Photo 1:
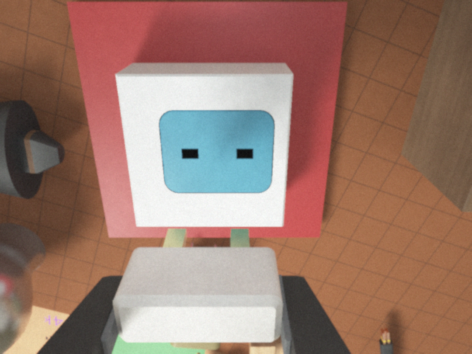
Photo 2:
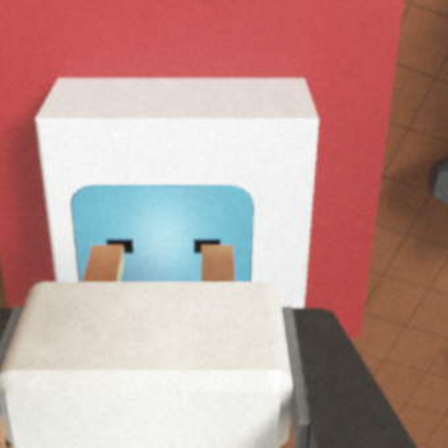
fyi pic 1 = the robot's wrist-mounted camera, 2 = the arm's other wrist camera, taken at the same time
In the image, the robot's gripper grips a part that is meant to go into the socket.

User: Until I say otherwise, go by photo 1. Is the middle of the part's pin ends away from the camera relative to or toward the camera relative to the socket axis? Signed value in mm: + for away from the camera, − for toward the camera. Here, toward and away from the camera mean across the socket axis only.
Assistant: 18.8

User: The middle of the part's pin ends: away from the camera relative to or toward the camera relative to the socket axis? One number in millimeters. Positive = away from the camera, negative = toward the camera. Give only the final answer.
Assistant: 18.8

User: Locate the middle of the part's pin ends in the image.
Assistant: (208, 232)

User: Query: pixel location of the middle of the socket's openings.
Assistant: (217, 153)

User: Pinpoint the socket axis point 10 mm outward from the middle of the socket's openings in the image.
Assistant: (216, 164)

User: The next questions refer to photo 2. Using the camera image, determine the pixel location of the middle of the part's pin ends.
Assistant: (162, 252)

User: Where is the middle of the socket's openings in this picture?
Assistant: (163, 246)

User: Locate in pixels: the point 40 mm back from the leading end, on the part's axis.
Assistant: (145, 413)

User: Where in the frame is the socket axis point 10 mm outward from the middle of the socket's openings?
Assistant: (160, 271)

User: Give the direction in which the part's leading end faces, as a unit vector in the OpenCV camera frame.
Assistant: [0.00, -0.44, 0.90]

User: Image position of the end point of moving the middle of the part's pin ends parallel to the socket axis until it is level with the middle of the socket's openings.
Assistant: (170, 182)

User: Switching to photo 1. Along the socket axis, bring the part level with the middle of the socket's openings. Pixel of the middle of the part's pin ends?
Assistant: (213, 194)

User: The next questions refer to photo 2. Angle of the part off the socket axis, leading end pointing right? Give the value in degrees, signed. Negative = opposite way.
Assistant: 0
